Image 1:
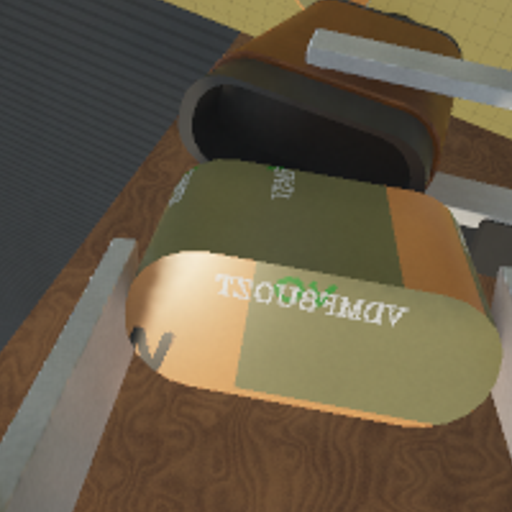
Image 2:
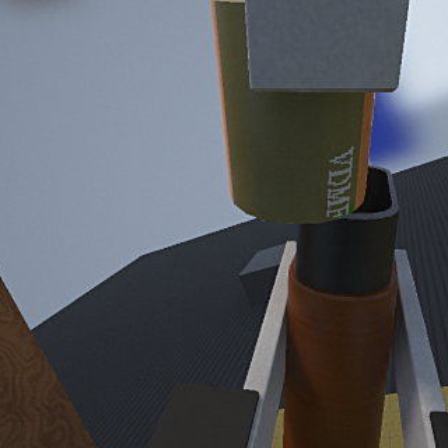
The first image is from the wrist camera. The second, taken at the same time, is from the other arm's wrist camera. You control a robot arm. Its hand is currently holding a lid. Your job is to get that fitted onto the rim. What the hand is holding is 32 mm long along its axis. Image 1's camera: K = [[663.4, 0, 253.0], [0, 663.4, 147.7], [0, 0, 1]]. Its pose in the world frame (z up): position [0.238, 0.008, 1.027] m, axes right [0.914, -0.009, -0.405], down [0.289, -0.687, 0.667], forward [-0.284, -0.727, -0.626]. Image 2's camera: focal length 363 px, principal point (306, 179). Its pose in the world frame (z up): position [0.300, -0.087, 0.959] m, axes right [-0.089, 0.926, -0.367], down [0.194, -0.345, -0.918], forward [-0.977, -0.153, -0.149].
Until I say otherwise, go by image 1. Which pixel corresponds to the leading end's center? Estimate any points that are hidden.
(313, 232)

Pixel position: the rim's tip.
(296, 152)

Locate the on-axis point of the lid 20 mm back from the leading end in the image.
(311, 293)

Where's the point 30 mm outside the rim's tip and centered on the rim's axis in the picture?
(245, 216)

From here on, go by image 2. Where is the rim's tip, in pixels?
(351, 183)

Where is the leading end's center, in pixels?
(305, 153)

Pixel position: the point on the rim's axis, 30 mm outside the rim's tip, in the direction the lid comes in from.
(360, 61)

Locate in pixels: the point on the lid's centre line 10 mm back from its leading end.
(306, 112)

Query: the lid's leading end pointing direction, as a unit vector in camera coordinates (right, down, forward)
[-0.01, 0.88, 0.47]

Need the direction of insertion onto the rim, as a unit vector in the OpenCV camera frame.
[-0.04, 0.97, 0.25]

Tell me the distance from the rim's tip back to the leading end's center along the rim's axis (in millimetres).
9

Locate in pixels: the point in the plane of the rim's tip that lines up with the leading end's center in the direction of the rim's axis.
(304, 189)

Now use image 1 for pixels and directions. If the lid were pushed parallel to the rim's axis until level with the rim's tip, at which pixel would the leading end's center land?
(323, 213)

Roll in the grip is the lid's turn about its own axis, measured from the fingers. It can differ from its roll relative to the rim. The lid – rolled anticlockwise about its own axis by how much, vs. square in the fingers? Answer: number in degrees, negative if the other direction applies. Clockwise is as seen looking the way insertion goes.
-7

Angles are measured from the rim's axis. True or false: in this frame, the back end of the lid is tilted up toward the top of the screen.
False

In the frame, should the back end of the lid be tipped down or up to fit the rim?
up

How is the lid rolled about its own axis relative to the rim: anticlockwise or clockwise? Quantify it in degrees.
6° anticlockwise

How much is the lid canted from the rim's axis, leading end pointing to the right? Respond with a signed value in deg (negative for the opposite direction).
-14

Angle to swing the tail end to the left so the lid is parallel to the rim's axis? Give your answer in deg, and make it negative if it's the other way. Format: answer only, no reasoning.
14

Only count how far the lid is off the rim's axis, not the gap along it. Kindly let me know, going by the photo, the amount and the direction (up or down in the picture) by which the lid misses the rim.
Down, 13 mm

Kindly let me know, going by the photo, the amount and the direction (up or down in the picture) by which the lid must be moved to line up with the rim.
Up, 13 mm

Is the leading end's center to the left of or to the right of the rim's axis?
right

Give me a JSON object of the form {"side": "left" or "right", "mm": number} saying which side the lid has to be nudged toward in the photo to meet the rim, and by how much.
{"side": "left", "mm": 6}

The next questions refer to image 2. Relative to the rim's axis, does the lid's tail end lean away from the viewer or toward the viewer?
toward

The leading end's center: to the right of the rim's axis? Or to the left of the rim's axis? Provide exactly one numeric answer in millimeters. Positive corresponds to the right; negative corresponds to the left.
-12
